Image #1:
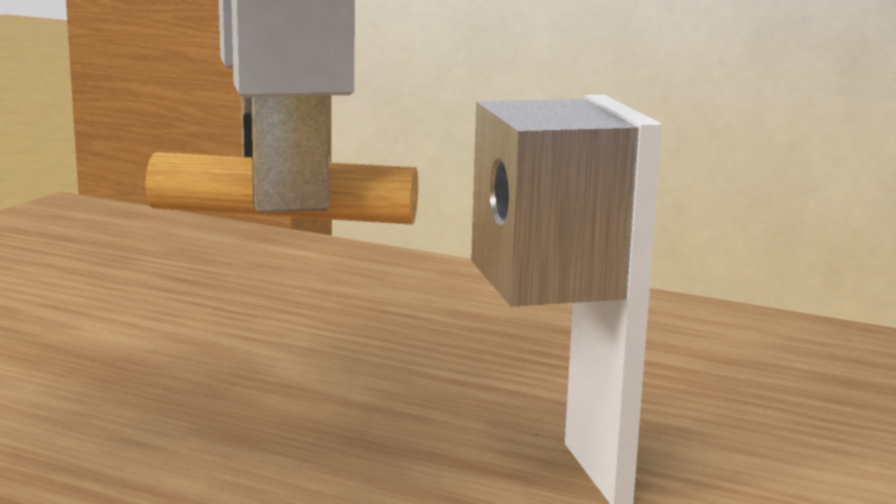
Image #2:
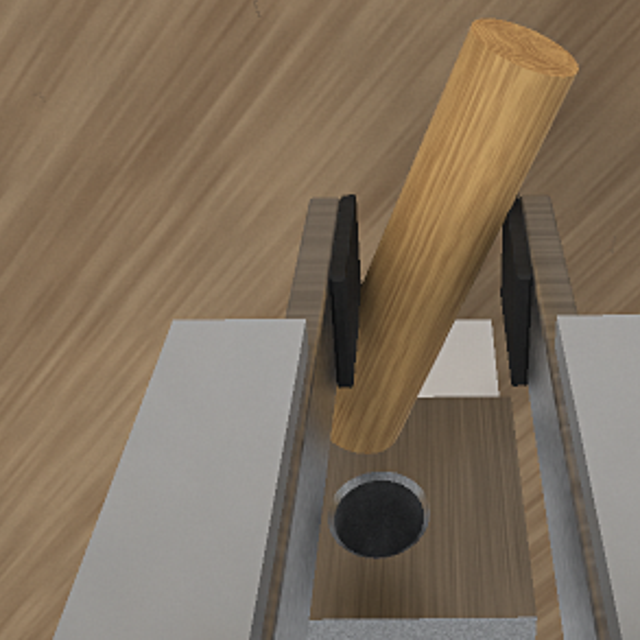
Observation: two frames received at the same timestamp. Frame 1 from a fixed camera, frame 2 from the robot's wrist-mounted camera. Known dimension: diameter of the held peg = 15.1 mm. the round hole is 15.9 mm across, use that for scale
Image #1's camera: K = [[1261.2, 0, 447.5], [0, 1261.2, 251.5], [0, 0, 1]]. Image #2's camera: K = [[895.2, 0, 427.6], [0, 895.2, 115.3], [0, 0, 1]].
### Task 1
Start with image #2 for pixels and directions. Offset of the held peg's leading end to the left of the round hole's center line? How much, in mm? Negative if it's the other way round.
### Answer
2.8
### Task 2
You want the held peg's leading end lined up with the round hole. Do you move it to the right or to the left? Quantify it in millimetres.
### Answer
Right, 2.8 mm
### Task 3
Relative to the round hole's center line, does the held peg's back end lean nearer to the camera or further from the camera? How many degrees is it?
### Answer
Nearer, 3°
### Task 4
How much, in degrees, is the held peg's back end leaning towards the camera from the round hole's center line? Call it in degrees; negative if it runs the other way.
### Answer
3
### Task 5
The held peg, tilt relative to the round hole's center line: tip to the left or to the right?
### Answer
Left
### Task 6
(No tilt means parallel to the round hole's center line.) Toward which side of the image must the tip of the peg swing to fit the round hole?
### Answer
Right
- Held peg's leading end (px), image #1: [414, 195]
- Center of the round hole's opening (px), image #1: [499, 191]
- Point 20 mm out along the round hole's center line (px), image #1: [426, 194]
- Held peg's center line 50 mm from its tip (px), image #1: [227, 184]
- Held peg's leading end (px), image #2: [356, 415]
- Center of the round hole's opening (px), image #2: [378, 512]
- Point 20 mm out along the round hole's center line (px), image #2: [374, 430]
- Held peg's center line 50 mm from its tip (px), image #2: [469, 168]
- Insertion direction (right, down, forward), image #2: [0.01, 0.89, 0.46]
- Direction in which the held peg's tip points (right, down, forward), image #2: [-0.35, 0.83, 0.43]
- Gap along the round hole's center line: 23.8 mm
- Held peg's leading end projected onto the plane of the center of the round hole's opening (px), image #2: [363, 515]
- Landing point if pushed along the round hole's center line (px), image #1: [502, 192]
